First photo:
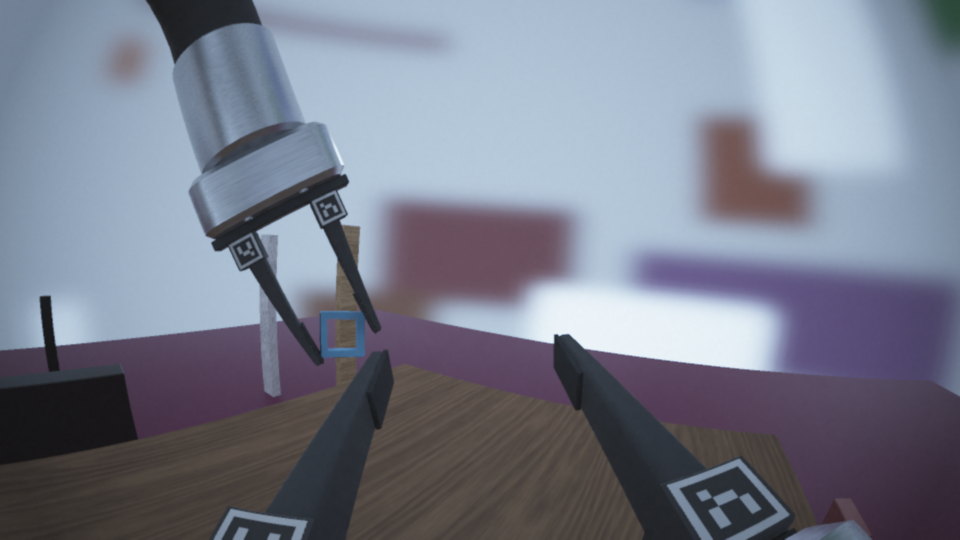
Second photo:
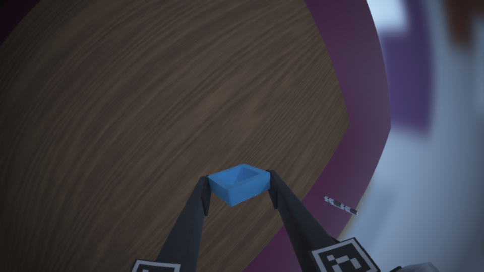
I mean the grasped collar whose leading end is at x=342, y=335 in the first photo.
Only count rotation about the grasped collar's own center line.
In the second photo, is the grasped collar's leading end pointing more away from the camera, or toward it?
away

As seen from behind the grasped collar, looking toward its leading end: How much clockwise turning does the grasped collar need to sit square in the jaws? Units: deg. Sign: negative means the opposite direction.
29.2

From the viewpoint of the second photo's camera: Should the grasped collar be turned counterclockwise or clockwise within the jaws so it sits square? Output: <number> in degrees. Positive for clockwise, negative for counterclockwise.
29.2

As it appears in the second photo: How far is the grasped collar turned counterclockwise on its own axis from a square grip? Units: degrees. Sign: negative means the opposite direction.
29.2

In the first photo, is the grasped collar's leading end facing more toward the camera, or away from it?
toward

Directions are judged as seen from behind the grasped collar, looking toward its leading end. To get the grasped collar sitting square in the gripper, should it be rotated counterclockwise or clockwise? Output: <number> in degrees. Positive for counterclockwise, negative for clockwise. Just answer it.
-29.2
